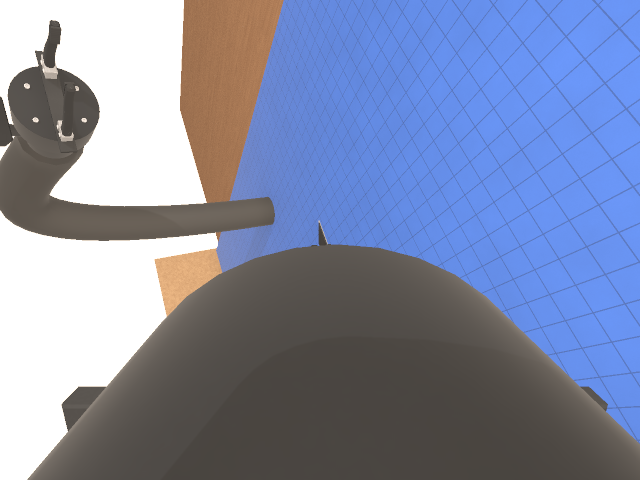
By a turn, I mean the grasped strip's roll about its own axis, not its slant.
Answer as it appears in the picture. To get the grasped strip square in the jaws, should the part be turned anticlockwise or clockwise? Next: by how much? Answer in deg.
Clockwise, 19.0 deg
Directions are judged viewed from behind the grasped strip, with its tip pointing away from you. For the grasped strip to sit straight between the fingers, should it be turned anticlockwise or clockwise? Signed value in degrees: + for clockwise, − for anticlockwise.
+19.0
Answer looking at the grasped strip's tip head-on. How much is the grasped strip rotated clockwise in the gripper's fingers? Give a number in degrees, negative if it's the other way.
+19.0
